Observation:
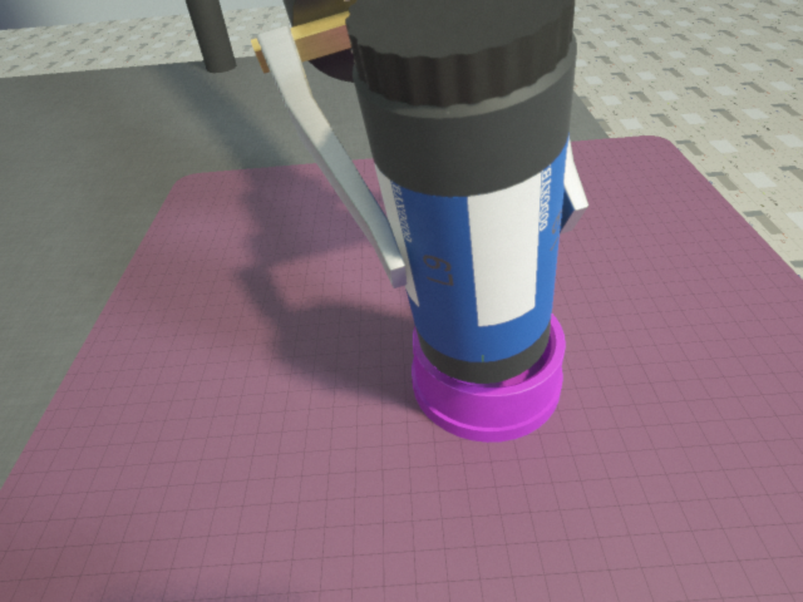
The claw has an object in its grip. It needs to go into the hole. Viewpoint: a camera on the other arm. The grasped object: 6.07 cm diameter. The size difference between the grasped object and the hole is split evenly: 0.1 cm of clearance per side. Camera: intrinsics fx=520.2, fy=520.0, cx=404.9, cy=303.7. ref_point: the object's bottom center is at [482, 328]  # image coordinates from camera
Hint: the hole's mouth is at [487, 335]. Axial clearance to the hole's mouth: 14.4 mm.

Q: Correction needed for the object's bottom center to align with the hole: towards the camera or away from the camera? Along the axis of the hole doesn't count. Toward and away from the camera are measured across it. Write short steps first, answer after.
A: Bottom at [482, 328], hole at [487, 335]
Gap along the axis ≈ 14.4 mm
Pushed straight in, it lands at [481, 349]
Its miss has a component of 14.5 px towards the camera
Scale that way ≈ 1.48 px/mm
Offset = 14.5 / 1.48 = 9.8 mm
Answer: away
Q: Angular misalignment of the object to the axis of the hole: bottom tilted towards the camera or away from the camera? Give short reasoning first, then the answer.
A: If it were straight, the object would be seen about 45° from end-on
It's seen about 35° from end-on
Its tail end leans 45 - 35 = 10° towards the camera, so its bottom points away from the camera
Answer: away
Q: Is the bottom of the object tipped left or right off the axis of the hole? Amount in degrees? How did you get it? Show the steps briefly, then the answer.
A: Bottom at [482, 328]
50 mm back along its center line: [476, 255]
If it were straight, that would be at [486, 241]
The difference has a component of 8.7 px left
At about 2.54 px/mm, that's 8.7 / 2.54 = 3.4 mm
Its tail end leans asin(3.4 / 50) = 4° that way, so its bottom points right
Answer: right, 4°
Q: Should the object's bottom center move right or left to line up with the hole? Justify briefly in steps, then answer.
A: Bottom at [482, 328], hole at [487, 335]
Gap along the axis ≈ 14.4 mm
Pushed straight in, it lands at [481, 349]
Its miss has a component of 5.2 px left
Scale that way ≈ 2.05 px/mm
Offset = 5.2 / 2.05 = 2.5 mm
Answer: right
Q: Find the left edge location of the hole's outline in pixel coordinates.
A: [425, 331]
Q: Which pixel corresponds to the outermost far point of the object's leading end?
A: [484, 282]
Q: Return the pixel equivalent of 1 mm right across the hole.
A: 2.0
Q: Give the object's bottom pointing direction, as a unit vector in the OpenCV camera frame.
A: [0.16, 0.61, 0.78]
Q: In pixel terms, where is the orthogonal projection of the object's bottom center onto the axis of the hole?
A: [488, 314]
